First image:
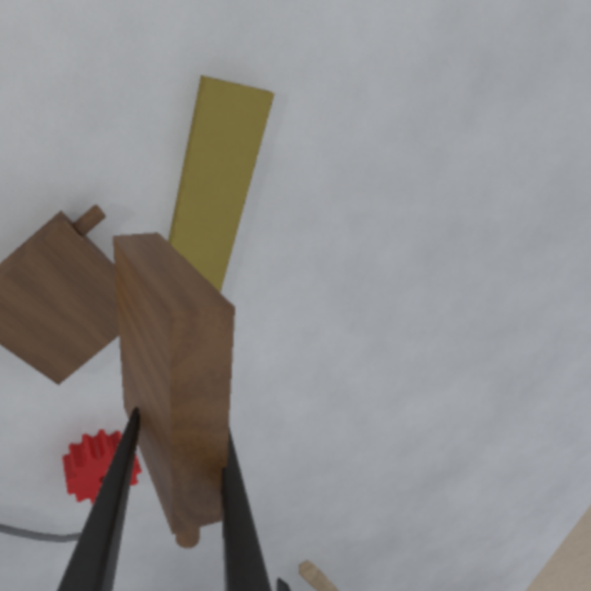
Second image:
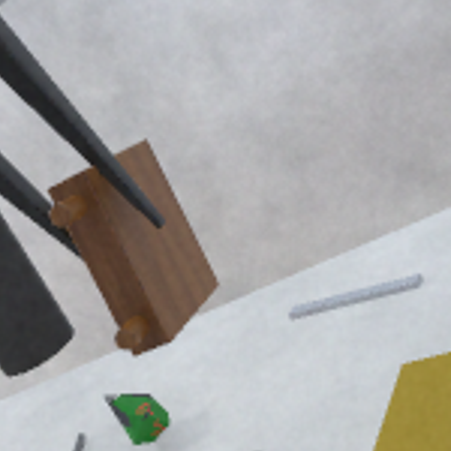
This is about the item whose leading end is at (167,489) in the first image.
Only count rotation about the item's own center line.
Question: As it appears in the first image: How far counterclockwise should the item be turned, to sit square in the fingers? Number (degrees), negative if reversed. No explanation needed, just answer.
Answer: -20
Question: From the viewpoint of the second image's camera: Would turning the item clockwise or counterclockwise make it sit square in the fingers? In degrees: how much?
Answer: counterclockwise, 20°
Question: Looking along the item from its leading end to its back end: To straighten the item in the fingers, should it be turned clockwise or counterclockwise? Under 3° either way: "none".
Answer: counterclockwise
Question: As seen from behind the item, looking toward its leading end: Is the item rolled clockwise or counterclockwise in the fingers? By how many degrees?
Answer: counterclockwise, 20°
